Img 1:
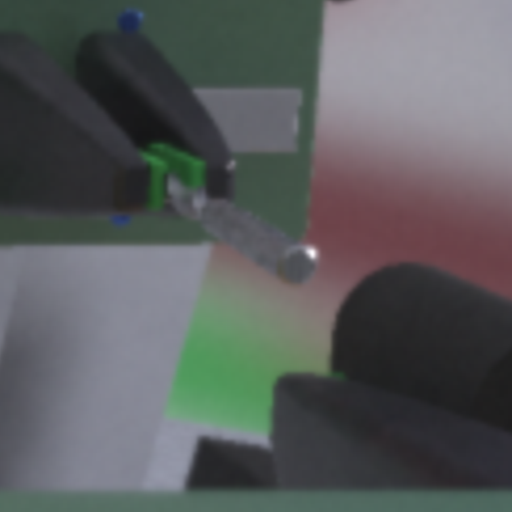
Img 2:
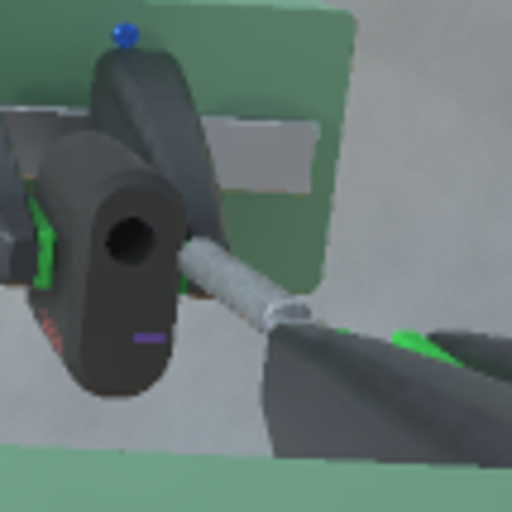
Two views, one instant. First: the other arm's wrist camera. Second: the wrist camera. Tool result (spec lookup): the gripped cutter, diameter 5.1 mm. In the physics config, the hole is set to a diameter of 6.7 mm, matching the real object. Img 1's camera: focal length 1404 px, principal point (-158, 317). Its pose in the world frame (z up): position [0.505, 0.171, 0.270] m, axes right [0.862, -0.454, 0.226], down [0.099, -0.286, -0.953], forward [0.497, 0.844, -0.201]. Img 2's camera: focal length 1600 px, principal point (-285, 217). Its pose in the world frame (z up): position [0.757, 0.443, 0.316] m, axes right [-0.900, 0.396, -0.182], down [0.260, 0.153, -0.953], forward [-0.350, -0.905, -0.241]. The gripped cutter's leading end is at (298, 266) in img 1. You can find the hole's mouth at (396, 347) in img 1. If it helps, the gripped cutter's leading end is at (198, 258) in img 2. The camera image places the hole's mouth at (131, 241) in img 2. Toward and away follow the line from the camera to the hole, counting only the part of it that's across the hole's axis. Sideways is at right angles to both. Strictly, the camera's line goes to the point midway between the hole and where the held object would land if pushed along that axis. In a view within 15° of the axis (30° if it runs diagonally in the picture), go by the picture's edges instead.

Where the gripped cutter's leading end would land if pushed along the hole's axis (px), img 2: (148, 214)

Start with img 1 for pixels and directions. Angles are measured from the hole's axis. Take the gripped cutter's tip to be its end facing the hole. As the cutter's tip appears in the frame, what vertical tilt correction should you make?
Tip tilted up

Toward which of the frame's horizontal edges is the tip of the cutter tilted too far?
Toward the bottom edge

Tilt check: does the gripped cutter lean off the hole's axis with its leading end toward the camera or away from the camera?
Away

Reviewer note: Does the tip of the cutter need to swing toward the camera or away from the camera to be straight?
The tip needs to swing 1.9° toward the camera.
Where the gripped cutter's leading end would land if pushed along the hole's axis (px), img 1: (381, 311)
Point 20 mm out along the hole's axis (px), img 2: (170, 281)
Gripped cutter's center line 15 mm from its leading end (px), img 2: (239, 287)

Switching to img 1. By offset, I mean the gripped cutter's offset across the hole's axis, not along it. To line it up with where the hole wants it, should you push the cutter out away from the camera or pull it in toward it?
Push out

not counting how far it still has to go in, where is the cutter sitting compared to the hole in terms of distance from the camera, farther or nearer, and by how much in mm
nearer, 3.7 mm
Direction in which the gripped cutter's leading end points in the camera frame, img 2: [-0.01, -0.19, 0.98]

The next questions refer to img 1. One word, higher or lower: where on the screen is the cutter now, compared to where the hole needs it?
higher
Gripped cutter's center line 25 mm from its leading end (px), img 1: (229, 223)

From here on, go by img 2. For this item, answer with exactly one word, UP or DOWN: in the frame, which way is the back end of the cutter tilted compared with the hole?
UP

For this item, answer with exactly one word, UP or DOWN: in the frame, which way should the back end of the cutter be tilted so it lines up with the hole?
DOWN
